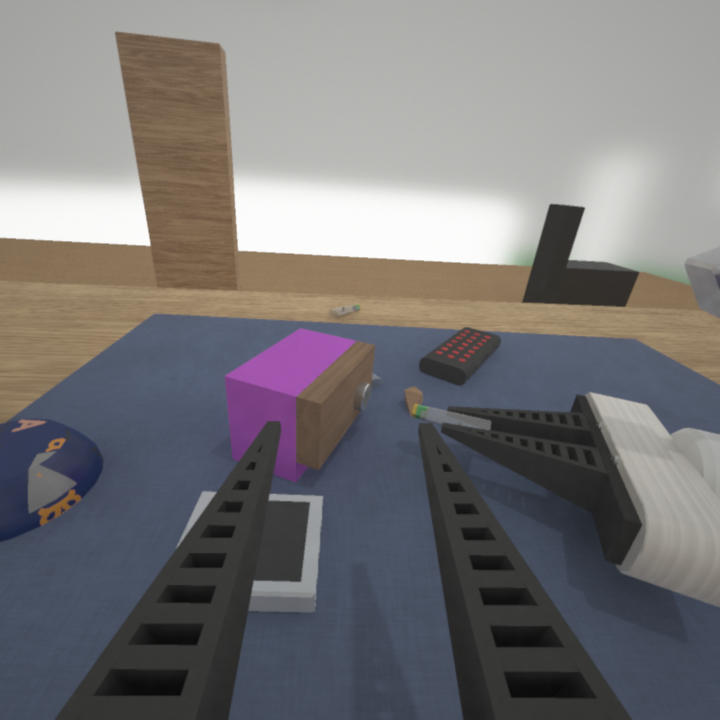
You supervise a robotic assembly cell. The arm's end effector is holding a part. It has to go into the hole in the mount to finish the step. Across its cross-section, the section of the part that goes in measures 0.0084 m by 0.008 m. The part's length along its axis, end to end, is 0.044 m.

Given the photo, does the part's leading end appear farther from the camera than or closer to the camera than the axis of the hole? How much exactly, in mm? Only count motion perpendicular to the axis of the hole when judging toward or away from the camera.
Unclear from this view: somewhere between 2.0 mm farther and 12.0 mm farther. I'd look again from closer, or from another side.
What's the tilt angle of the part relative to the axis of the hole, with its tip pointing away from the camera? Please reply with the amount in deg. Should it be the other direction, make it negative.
0
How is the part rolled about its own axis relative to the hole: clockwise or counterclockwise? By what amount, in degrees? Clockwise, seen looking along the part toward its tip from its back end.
Unclear from this view: somewhere between 17° clockwise and 17° counterclockwise. A closer look or another angle would help.
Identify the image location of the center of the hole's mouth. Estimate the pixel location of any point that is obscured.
(366, 397)
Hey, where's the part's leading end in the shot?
(413, 410)
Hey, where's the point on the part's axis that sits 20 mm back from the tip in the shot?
(446, 419)
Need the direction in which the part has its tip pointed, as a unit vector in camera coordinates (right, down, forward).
[-0.92, -0.22, 0.31]
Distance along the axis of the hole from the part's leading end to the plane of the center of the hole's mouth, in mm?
29.0 mm
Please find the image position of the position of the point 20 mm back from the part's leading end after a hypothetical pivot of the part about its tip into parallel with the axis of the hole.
(446, 419)
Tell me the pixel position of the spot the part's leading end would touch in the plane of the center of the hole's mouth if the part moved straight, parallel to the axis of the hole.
(368, 397)
